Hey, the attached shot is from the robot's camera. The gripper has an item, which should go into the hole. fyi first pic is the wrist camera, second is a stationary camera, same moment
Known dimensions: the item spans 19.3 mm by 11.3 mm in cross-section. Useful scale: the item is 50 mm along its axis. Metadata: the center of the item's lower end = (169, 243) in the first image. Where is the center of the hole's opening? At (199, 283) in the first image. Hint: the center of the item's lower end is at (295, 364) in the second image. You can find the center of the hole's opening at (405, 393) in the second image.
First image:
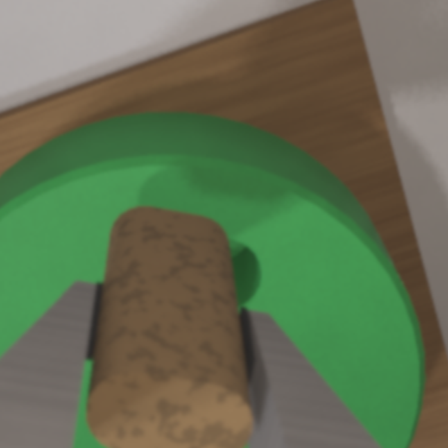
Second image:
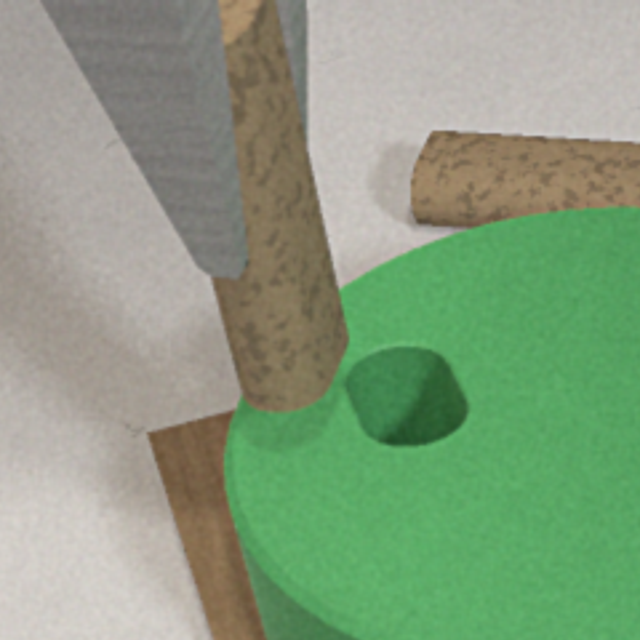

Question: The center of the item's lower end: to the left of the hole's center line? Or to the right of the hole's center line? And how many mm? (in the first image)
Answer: Left, 4.7 mm
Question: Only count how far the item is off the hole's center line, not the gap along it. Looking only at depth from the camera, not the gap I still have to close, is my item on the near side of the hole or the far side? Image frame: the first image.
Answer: It's on the near side.
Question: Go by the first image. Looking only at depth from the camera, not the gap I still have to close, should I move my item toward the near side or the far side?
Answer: Toward the far side.
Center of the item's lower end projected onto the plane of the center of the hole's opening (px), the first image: (169, 219)
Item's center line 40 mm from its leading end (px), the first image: (169, 374)
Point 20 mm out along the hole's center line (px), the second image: (381, 267)
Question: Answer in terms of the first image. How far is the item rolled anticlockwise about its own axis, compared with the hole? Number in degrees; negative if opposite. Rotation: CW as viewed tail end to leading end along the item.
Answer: -30
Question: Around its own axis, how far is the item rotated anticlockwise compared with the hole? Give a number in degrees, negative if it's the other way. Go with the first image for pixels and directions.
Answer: -30
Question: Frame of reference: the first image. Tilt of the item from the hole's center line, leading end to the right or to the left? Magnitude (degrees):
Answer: 0 degrees
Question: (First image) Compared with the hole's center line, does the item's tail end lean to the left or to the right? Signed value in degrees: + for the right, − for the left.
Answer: 0
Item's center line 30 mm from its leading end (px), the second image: (246, 161)
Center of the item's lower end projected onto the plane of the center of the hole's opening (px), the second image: (310, 423)
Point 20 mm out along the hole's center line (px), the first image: (204, 340)
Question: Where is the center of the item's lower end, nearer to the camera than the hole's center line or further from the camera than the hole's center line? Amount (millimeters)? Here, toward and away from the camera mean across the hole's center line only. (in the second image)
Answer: Nearer, 2.6 mm
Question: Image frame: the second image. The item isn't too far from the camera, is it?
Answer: No, it isn't.
